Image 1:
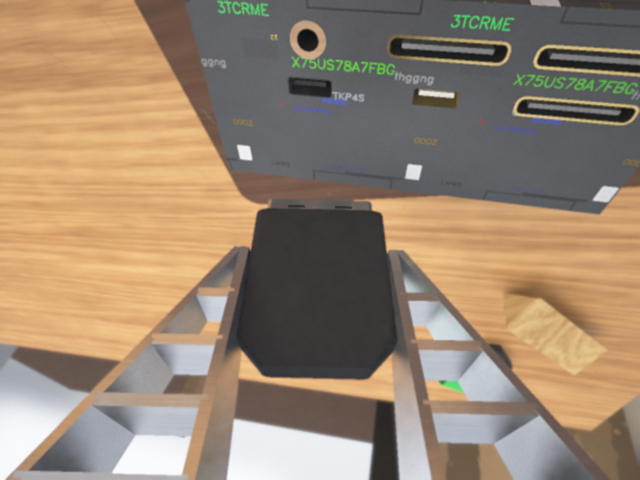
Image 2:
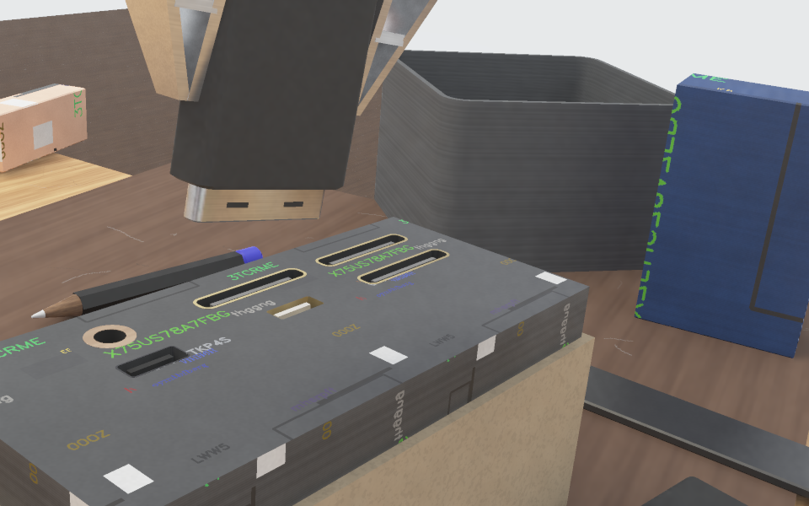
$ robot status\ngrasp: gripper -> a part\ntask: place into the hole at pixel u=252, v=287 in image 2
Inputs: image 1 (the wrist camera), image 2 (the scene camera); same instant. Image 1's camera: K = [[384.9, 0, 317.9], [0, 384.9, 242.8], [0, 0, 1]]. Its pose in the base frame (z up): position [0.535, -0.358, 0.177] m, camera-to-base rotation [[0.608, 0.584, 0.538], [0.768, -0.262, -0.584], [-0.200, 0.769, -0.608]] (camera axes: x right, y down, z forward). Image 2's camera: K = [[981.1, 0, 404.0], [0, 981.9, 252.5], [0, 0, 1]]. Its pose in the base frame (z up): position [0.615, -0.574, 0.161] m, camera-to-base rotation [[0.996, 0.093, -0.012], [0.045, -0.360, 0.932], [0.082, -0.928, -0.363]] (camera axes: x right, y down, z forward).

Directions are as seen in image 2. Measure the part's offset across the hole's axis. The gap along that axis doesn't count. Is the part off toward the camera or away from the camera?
toward the camera

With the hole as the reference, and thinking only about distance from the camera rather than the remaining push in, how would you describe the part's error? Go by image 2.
Closer to the camera than the target

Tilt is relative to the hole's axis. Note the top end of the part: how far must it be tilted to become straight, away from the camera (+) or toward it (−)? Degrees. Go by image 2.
-7.5°

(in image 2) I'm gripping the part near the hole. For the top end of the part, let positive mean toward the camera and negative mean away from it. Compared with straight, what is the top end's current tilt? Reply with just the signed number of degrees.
-7.5

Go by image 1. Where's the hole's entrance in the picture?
(447, 50)

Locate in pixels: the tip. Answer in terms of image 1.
(319, 204)

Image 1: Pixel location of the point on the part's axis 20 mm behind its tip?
(318, 262)

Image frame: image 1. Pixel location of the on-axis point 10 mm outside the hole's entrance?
(447, 69)

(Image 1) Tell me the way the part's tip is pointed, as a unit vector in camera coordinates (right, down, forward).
[0.02, -0.78, 0.63]

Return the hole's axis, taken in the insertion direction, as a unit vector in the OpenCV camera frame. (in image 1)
[0.20, -0.77, 0.61]

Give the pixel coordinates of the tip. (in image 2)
(255, 218)

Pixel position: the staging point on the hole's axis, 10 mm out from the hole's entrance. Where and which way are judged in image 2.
(253, 245)

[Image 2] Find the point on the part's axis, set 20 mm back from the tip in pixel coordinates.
(274, 101)

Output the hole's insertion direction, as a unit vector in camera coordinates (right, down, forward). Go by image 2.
[-0.08, 0.93, 0.36]

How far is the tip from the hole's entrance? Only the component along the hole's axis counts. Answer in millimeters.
31 mm

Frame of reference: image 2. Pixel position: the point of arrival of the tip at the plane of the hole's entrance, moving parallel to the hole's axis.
(251, 378)

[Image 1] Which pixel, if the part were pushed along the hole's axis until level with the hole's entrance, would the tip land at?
(338, 137)
